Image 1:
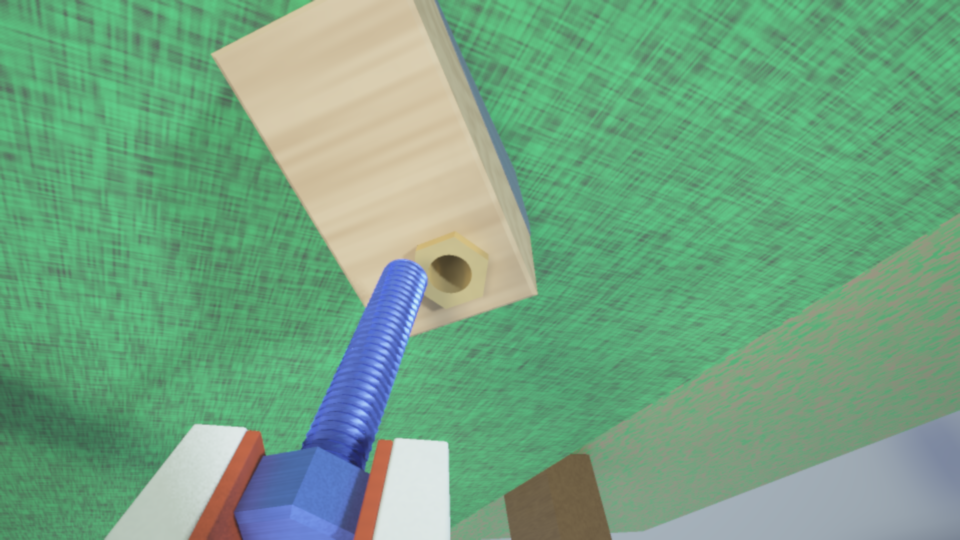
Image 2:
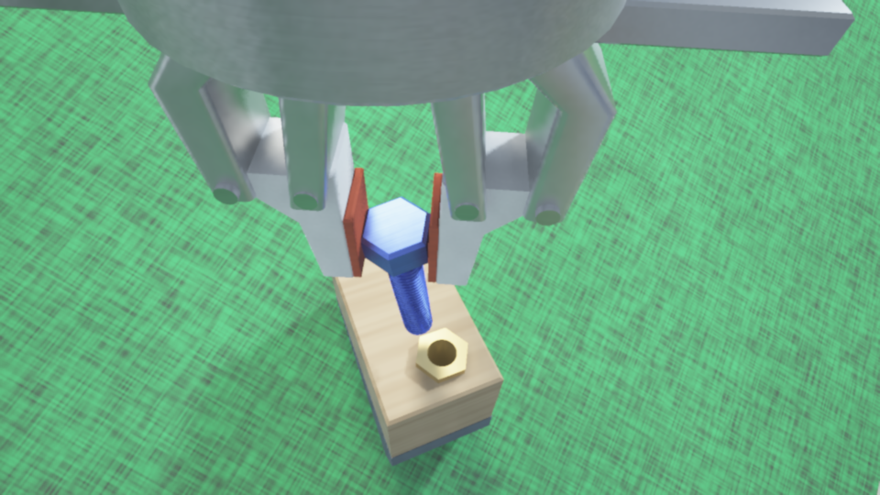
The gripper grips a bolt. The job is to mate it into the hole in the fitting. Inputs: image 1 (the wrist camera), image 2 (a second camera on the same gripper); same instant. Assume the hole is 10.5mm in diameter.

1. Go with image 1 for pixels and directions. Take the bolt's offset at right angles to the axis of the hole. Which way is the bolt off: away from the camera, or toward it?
toward
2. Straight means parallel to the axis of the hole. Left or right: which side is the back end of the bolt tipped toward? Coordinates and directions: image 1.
Left
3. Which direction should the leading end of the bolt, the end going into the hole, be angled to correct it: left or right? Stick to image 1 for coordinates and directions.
left
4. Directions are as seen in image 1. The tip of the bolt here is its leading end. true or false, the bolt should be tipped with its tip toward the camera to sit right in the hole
false
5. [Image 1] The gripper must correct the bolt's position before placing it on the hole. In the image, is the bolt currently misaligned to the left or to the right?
To the left
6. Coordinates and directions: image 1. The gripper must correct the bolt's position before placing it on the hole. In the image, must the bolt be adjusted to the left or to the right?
To the right
